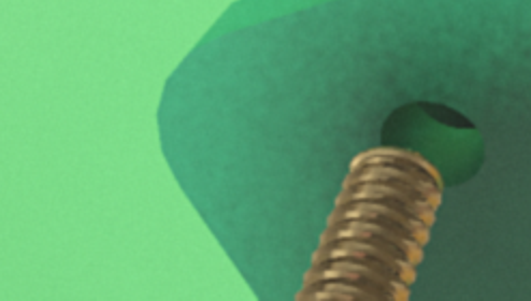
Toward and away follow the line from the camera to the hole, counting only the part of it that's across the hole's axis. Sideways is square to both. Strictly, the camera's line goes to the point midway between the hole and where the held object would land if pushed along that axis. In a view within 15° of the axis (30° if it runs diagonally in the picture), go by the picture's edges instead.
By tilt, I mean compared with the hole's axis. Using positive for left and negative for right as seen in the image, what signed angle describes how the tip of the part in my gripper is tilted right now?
4.9°
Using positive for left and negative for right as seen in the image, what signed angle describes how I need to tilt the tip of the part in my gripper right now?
-4.9°
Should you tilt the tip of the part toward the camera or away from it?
away
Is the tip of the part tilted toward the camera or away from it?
toward
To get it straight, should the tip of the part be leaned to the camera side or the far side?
Lean it 9.6° to the far side.
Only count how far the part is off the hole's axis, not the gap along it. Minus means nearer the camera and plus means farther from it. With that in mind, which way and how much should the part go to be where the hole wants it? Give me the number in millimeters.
-1 mm
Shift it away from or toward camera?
Toward
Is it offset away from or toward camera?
Away
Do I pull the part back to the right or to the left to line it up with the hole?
right
